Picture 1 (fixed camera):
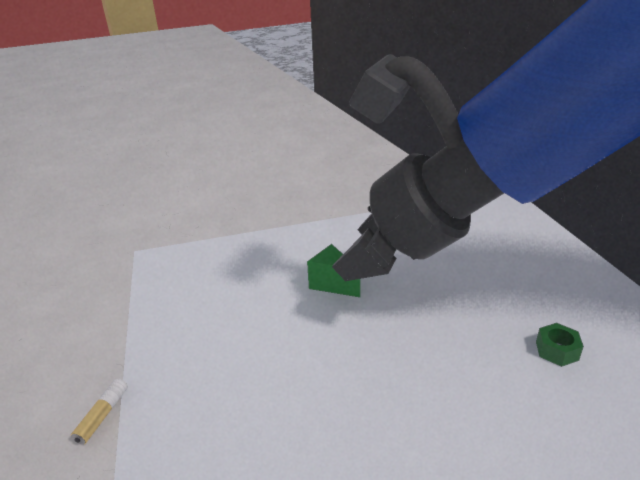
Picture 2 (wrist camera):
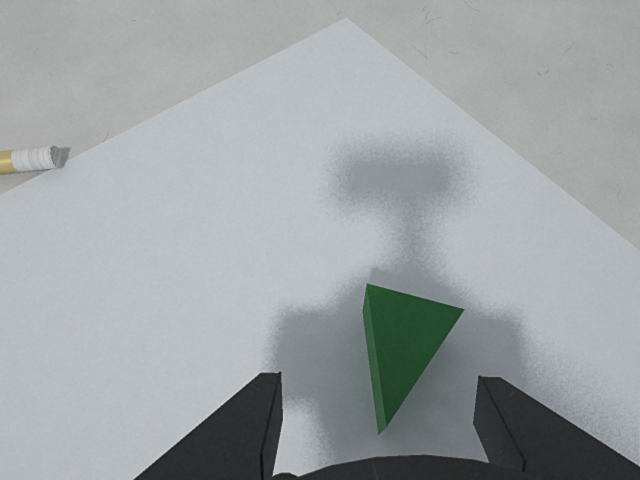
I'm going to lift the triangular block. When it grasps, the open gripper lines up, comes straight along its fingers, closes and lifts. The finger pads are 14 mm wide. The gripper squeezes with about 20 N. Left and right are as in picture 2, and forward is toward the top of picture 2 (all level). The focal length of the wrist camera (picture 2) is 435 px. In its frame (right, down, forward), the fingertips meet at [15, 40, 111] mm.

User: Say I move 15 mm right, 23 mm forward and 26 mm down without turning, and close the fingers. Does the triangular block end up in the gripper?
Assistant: Yes

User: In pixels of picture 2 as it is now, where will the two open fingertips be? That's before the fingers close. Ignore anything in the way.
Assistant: [338, 335] and [487, 337]

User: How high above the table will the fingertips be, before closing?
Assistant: 19 mm

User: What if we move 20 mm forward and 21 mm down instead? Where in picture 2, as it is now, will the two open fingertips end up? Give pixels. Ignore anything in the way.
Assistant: [292, 341] and [446, 343]

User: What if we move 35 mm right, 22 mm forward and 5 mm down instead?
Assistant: [409, 318] and [583, 321]

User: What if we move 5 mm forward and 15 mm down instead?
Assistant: [288, 386] and [457, 389]
